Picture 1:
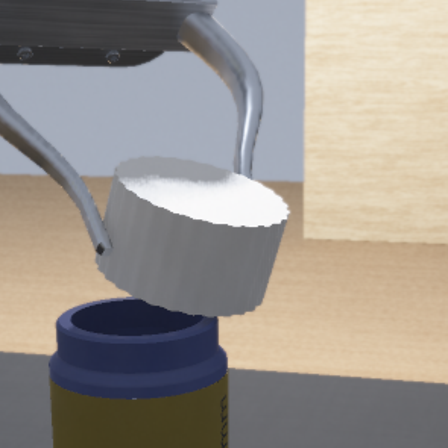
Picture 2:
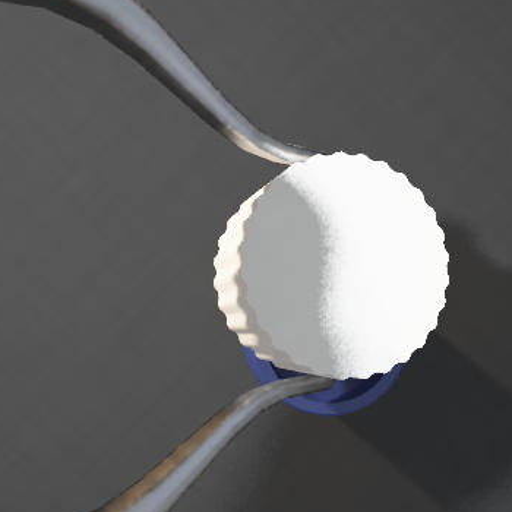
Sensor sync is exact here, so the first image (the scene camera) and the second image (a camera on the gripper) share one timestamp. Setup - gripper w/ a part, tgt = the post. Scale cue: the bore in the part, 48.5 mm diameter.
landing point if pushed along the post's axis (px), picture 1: (180, 301)
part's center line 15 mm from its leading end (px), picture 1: (191, 231)
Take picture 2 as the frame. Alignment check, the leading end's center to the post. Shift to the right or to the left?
right
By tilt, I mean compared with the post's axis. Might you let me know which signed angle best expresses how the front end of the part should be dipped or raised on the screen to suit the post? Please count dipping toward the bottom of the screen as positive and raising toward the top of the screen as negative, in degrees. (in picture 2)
-8°
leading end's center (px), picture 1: (179, 276)
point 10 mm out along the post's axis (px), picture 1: (136, 283)
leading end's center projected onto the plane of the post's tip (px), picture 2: (305, 274)
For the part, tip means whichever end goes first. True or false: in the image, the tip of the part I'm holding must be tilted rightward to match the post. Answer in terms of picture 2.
True
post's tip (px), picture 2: (331, 338)
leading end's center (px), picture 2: (308, 275)
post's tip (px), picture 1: (137, 316)
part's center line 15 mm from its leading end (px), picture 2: (329, 270)
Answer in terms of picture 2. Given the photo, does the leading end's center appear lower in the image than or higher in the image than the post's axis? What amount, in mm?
higher, 18.9 mm
